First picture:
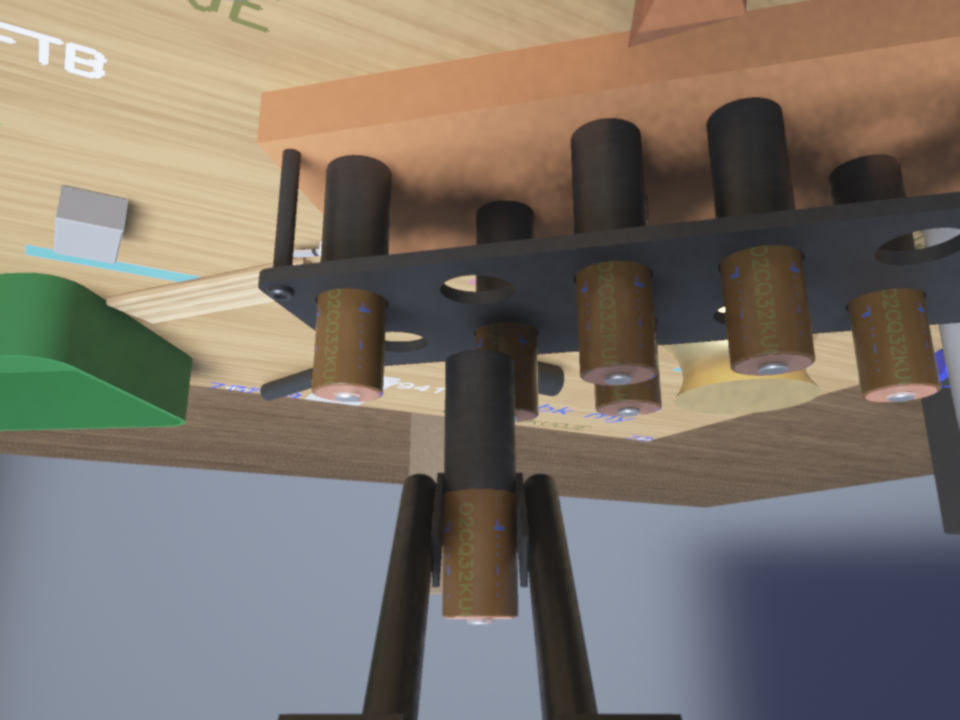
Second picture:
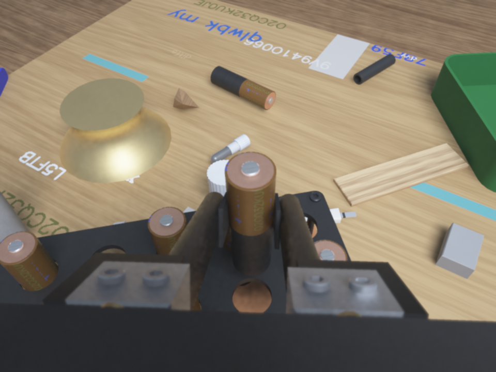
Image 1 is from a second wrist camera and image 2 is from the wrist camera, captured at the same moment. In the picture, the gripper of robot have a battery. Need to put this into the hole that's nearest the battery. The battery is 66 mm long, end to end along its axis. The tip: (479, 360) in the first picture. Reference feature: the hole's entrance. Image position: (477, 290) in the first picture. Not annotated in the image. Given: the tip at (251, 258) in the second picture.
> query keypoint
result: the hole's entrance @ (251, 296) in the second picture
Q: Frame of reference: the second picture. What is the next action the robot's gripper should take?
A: Shift the battery 0.0120 m nearer to the camera. Then slide it straight in.
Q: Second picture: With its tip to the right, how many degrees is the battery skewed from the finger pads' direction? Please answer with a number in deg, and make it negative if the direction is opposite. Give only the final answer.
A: 0.1
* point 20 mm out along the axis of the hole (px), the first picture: (477, 364)
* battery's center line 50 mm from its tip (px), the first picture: (480, 553)
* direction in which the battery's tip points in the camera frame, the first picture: [0.00, -0.94, 0.33]
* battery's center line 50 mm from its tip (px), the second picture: (250, 195)
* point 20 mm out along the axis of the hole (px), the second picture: (251, 276)
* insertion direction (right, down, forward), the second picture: [0.01, 0.64, 0.77]
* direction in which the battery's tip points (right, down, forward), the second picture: [0.01, 0.62, 0.78]
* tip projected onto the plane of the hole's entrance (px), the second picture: (251, 273)
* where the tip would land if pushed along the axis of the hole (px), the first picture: (479, 307)
